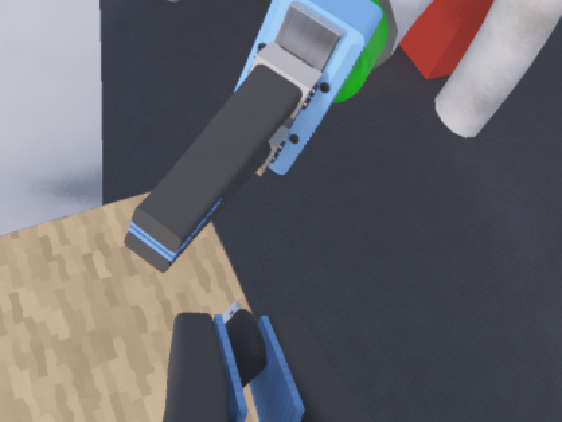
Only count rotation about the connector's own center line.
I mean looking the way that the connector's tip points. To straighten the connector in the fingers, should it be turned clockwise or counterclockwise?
Counterclockwise
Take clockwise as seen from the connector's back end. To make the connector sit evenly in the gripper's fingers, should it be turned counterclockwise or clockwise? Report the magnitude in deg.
31 deg counterclockwise
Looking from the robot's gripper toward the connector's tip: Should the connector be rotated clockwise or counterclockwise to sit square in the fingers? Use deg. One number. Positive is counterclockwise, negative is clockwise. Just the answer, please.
31
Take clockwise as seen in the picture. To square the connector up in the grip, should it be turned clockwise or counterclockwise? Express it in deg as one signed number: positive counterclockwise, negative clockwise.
31
